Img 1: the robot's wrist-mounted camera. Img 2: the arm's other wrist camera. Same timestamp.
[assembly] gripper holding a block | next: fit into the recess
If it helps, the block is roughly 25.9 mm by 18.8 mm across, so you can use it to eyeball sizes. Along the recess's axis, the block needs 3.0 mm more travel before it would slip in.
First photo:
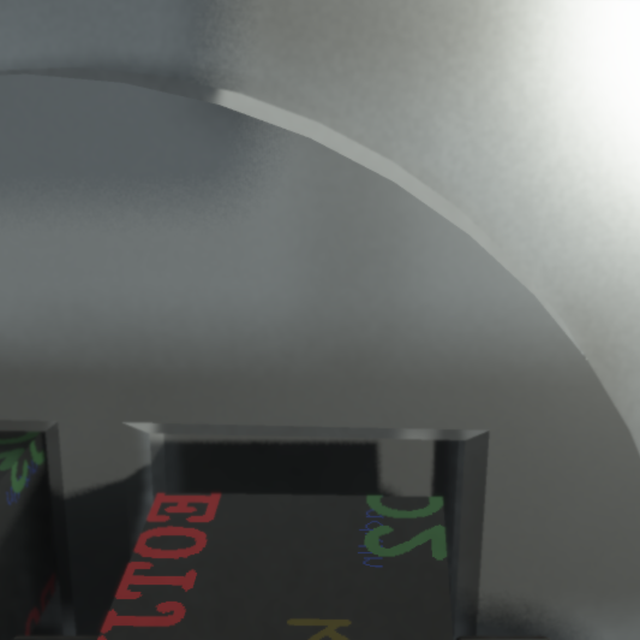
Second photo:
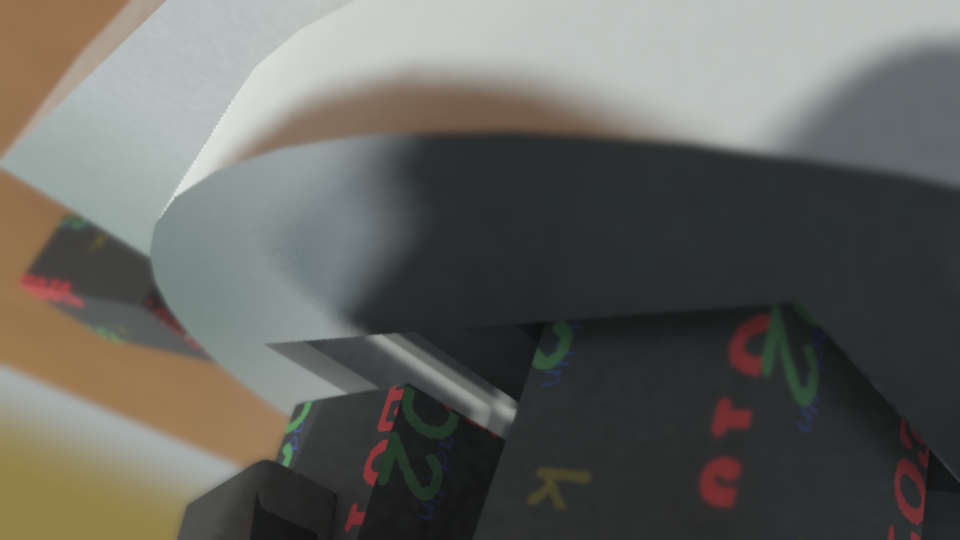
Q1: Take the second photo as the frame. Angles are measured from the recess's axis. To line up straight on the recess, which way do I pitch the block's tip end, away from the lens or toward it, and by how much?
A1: Toward the lens, 4°

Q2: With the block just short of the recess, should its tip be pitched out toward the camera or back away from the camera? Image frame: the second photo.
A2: Out toward the camera

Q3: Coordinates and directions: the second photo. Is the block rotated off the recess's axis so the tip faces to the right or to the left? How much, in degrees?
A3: 5 deg left

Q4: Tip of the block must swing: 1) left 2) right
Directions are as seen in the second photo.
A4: 2

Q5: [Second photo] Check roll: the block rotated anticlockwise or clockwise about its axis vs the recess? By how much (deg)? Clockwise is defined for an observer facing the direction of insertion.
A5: 1 deg anticlockwise

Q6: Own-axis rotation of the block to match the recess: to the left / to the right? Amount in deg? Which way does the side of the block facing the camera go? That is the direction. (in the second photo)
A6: 1 deg right
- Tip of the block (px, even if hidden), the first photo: (303, 574)
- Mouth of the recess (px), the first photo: (305, 554)
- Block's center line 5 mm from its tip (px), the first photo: (298, 610)
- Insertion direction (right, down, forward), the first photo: [0.00, -0.30, 0.95]
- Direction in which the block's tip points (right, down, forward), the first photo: [0.02, -0.40, 0.92]
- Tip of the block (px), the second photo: (442, 441)
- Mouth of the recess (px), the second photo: (450, 415)
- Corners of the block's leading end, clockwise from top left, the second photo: (305, 401), (408, 382), (578, 481), (467, 485)
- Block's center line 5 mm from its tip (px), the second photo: (429, 487)
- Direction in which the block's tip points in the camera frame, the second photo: [0.24, -0.84, 0.49]
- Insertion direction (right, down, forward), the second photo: [0.33, -0.84, 0.42]
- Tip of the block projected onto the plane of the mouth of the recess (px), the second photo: (452, 415)
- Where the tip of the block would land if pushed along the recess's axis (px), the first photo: (305, 556)
